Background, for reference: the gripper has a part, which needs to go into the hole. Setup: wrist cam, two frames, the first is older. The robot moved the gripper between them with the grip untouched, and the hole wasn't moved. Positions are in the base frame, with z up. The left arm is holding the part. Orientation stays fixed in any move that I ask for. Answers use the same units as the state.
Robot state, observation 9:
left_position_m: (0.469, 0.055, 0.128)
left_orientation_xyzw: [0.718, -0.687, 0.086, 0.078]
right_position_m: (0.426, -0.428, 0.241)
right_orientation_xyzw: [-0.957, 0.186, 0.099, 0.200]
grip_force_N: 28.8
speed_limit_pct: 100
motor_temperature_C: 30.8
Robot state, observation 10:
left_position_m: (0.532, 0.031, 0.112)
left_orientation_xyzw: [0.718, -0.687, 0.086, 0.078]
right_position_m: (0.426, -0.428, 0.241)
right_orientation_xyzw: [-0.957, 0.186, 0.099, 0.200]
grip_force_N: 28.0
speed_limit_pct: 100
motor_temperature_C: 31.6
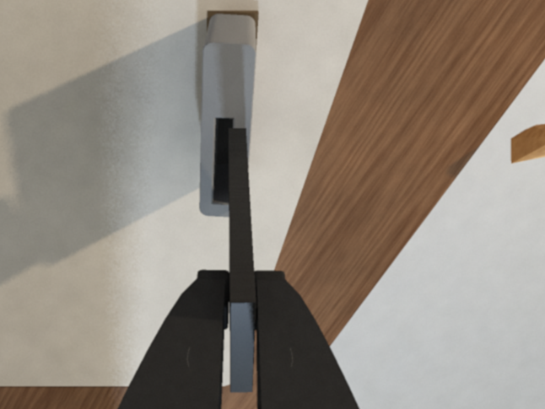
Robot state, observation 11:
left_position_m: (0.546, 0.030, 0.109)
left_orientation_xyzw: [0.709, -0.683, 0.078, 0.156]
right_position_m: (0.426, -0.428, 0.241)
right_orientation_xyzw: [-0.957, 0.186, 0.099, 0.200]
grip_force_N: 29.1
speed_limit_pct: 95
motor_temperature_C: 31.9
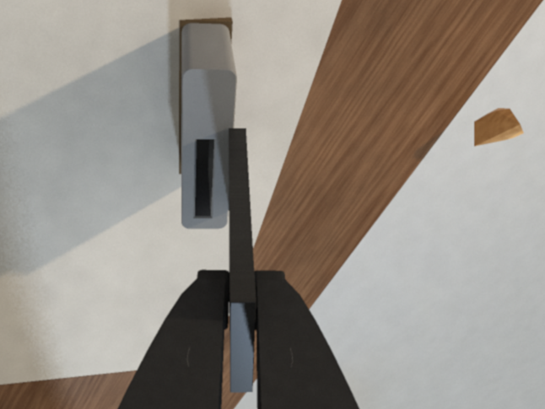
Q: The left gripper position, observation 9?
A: (0.469, 0.055, 0.128)
